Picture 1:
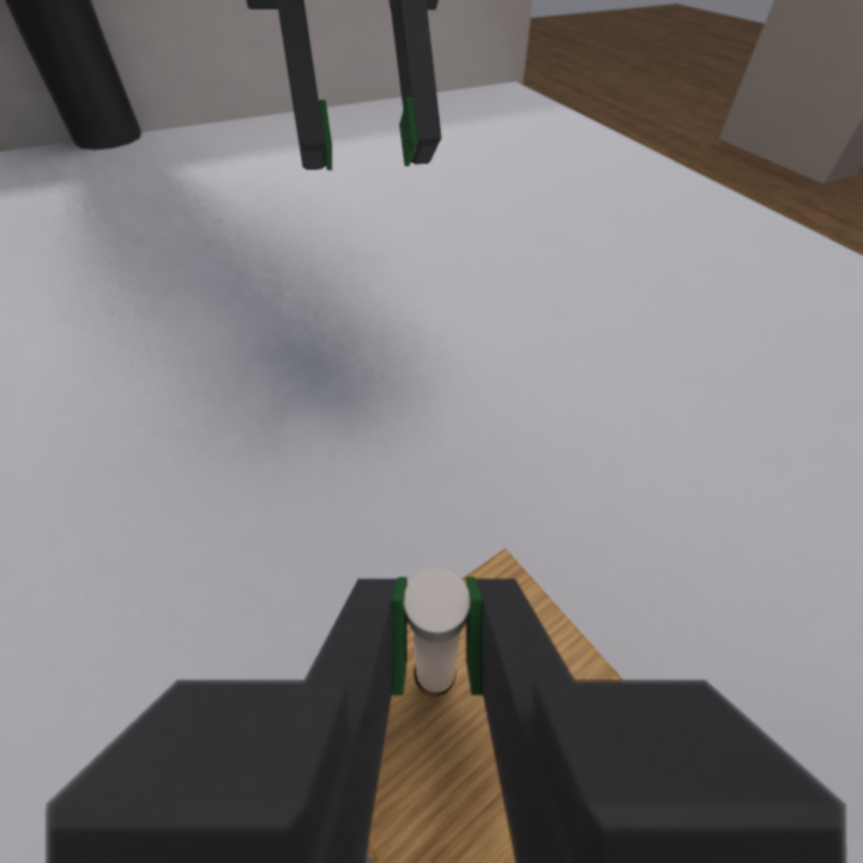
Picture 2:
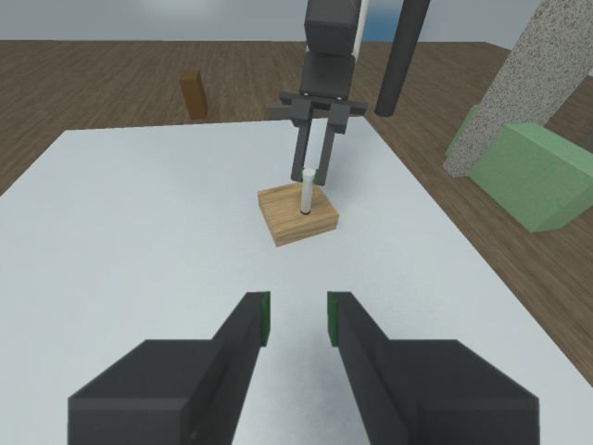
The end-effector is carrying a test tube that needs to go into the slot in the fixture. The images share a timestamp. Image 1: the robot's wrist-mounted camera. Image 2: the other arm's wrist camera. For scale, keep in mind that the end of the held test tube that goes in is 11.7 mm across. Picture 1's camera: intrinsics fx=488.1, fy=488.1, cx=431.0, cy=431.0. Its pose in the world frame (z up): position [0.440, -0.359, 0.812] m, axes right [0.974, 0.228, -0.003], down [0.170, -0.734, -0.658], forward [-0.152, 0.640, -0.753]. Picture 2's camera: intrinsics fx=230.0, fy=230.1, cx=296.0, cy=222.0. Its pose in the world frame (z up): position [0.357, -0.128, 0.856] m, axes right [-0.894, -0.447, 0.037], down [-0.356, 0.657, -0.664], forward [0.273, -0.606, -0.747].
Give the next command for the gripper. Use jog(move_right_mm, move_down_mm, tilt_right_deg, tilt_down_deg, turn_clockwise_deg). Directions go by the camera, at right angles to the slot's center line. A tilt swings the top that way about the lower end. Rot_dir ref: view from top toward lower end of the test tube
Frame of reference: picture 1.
jog(-0.4, -0.2, 0, -1, 0)
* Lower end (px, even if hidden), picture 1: (435, 671)
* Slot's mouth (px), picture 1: (434, 672)
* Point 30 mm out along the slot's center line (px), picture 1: (434, 639)
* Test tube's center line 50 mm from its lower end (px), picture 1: (436, 609)
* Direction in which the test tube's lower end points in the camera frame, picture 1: [0.00, 0.65, 0.76]
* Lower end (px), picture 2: (305, 209)
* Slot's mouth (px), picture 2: (305, 211)
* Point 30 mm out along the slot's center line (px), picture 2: (307, 193)
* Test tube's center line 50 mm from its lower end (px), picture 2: (308, 177)
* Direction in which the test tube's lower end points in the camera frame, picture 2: [-0.04, 0.67, 0.74]
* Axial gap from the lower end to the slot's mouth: 2.0 mm
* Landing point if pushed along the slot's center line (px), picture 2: (305, 211)
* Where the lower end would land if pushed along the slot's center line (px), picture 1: (435, 673)
